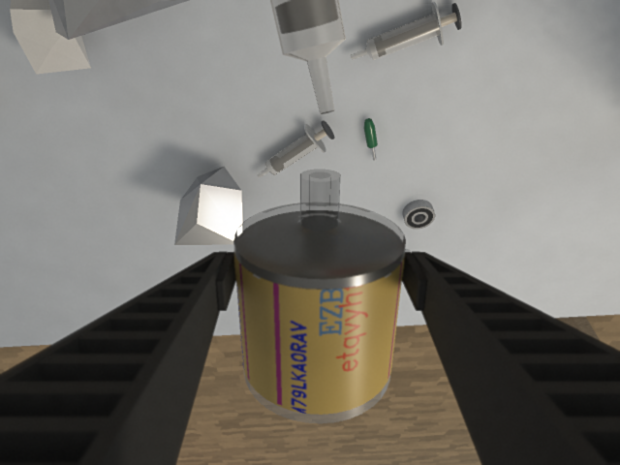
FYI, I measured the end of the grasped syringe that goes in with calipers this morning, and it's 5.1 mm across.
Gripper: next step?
Swing the grasped syringe's rear end 13° to the right and 4° nearer to the camera, pivoting on its tip. Shift the grasped syringe 2 mm to the left and 3 mm nearer to the camera. Then push it straight in.
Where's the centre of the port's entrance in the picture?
[320, 175]
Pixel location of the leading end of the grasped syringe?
[327, 112]
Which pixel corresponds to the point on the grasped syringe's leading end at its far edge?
[327, 111]
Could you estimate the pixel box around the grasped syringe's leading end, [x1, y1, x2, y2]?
[320, 110, 334, 114]
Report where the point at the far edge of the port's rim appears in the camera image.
[320, 171]
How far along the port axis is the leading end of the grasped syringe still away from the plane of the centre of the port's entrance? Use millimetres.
17 mm
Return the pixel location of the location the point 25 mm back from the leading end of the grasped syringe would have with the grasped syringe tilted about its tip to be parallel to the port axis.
[329, 9]
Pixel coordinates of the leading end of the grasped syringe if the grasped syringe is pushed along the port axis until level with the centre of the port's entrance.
[325, 172]
